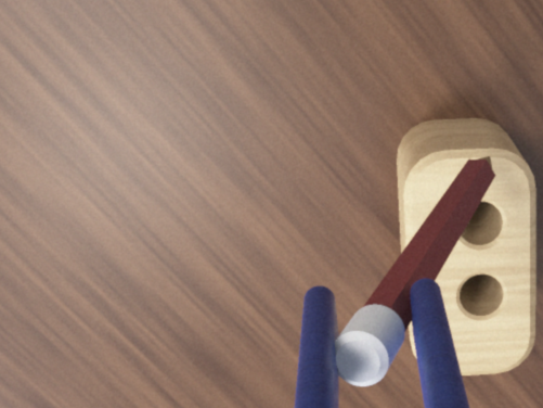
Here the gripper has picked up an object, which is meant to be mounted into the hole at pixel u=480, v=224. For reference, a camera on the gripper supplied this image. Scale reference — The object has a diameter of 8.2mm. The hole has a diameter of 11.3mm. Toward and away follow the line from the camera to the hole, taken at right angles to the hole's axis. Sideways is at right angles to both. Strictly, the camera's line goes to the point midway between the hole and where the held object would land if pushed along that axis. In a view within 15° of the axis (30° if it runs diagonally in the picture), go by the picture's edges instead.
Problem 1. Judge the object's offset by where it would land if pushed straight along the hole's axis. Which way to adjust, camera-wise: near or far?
Far.

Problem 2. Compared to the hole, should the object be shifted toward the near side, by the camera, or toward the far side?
Toward the far side, 14.8 mm.

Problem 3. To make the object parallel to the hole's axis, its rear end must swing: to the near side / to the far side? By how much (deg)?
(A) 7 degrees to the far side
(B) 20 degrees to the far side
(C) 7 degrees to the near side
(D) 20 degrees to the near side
A

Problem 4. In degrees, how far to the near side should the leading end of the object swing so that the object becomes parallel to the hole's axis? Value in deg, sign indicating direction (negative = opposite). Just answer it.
7

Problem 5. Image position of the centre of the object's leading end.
(488, 158)

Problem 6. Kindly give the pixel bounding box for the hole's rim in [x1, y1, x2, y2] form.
[457, 202, 503, 246]

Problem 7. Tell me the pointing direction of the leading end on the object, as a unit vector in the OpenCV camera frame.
[0.15, -0.39, 0.91]

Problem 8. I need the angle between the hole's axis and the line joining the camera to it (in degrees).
17 degrees

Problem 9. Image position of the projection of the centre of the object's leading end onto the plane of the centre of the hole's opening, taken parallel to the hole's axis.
(487, 155)
